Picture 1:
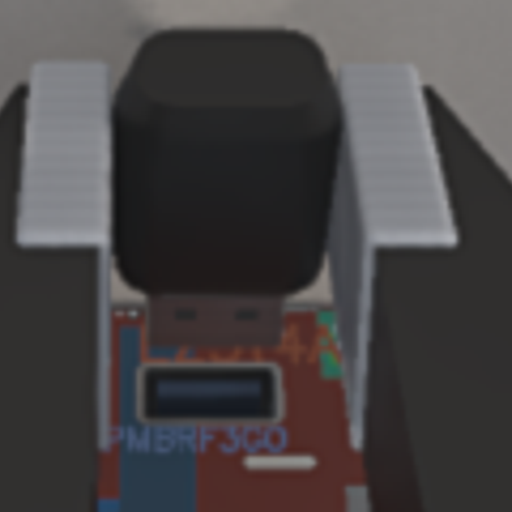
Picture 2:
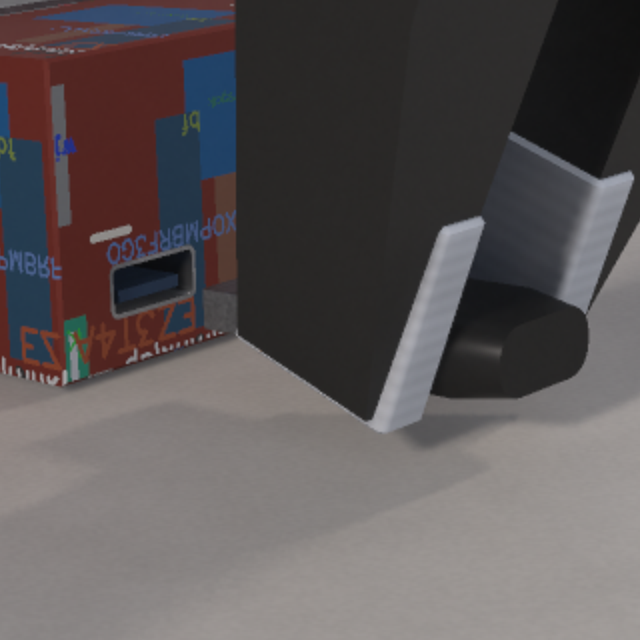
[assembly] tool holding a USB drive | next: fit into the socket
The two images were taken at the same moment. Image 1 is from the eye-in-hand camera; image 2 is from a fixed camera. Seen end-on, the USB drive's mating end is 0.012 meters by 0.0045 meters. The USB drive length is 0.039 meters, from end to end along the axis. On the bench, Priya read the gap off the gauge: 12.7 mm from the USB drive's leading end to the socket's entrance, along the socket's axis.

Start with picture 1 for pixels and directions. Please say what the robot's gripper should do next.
It's lined up and straight, so push it straight in.
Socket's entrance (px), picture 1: [209, 393]
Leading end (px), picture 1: [213, 324]
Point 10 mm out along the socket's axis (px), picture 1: [213, 340]
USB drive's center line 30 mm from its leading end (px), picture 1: [226, 132]
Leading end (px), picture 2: [239, 297]
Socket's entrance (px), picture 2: [153, 281]
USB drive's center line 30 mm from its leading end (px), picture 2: [469, 338]
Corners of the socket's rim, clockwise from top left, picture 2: [112, 270], [191, 248], [193, 292], [114, 315]
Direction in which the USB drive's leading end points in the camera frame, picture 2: [-0.67, -0.12, 0.73]
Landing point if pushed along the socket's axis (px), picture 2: [154, 281]
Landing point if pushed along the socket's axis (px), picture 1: [208, 393]
